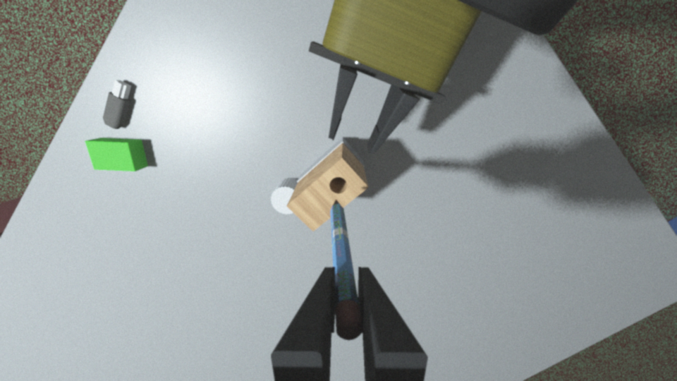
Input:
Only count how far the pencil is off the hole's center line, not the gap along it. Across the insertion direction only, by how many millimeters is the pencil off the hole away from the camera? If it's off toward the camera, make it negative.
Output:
+2 mm
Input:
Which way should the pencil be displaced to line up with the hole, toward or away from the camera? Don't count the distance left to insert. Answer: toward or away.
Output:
toward
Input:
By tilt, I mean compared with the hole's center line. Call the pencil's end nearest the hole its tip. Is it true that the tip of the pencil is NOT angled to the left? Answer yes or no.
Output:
no
